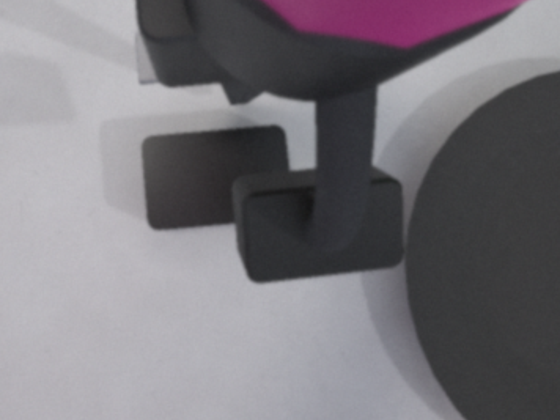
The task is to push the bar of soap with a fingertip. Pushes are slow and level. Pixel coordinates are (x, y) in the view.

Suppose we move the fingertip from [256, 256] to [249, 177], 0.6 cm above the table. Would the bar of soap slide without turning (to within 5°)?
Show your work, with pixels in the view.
In the view, it goes mostly up.
The center of mass is at [216, 177].
The push's line passes right of the center of mass.
Pushing up, right of the center of mass, turns it counterclockwise.
Answer: No.
